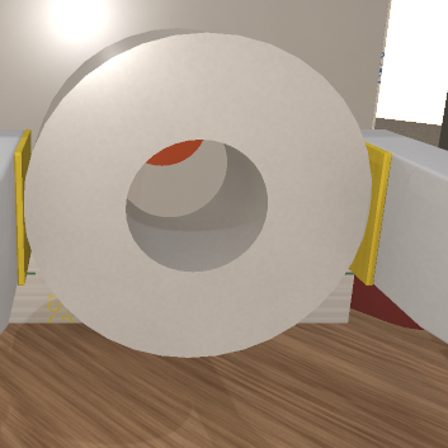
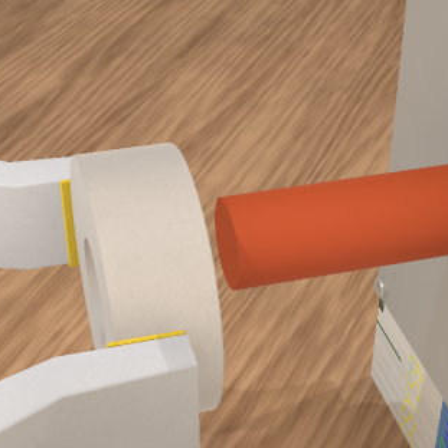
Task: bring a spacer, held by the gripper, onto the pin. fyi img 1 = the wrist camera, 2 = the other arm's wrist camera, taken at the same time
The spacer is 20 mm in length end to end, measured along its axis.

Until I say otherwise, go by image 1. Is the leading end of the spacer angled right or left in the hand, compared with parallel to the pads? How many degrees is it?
0°
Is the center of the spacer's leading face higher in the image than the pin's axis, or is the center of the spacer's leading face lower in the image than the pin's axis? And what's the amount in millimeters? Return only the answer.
7.0 mm lower
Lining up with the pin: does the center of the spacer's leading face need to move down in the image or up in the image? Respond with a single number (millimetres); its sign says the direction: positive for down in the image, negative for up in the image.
-7.0
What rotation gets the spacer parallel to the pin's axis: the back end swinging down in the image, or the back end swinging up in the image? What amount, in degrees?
0°
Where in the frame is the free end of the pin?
x=163, y=124
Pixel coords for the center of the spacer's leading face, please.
x=171, y=165
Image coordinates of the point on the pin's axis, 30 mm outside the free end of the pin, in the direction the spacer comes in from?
x=199, y=170
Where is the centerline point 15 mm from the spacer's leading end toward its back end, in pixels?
x=188, y=194
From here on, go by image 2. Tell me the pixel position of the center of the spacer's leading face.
x=190, y=277
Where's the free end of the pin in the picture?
x=226, y=243
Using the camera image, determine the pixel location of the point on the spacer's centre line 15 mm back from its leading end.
x=120, y=288
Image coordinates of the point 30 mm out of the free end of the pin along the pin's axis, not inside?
x=84, y=265
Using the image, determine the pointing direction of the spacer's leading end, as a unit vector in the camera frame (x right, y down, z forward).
[0.96, -0.17, 0.22]
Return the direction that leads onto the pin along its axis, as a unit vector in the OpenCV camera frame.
[0.96, -0.17, 0.23]
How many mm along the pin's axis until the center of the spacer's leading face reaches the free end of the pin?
8.1 mm
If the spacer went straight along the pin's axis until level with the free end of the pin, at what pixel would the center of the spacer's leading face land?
x=227, y=271
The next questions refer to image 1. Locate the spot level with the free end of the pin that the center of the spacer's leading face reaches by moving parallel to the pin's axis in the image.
x=164, y=153
